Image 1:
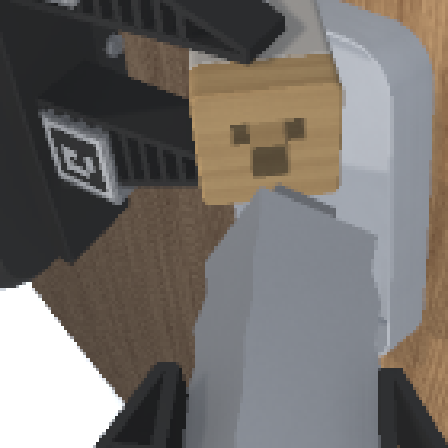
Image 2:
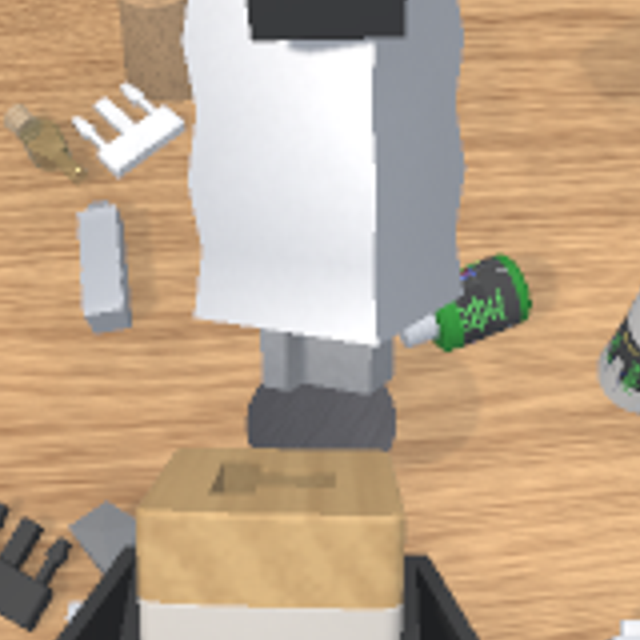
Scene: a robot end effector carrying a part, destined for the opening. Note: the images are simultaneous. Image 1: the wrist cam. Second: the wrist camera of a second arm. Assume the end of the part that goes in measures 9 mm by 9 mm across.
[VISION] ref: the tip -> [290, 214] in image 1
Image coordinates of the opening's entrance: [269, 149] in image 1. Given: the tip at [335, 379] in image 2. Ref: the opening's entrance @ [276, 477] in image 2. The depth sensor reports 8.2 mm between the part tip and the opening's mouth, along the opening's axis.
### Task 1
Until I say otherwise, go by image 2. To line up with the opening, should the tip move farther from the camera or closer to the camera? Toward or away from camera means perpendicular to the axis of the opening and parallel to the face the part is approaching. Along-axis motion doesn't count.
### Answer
closer

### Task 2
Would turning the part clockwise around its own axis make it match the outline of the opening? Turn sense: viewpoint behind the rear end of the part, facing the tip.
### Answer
no

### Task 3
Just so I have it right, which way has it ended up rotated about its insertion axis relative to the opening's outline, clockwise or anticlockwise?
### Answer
Clockwise

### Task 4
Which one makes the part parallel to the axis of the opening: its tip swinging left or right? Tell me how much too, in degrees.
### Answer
2° left

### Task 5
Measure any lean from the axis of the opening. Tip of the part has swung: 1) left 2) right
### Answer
2

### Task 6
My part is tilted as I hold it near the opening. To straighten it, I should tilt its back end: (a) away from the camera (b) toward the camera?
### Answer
a

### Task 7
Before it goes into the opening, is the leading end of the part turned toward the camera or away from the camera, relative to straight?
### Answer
away
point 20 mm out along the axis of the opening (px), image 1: [286, 258]
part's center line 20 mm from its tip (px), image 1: [283, 333]
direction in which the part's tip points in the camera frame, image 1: [0.05, -0.65, 0.75]
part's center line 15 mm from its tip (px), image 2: [332, 205]
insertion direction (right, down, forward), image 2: [0.00, 1.00, 0.06]
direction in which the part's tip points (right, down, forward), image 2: [0.03, 0.97, 0.23]
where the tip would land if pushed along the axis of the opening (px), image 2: [333, 472]
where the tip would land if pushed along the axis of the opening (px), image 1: [283, 173]

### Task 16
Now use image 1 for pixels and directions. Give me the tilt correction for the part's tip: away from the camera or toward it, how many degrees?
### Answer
Toward the camera, 2°

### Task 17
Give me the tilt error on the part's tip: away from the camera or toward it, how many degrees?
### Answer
Away from the camera, 2°

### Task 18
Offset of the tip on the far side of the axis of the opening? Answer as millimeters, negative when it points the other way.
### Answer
5.1
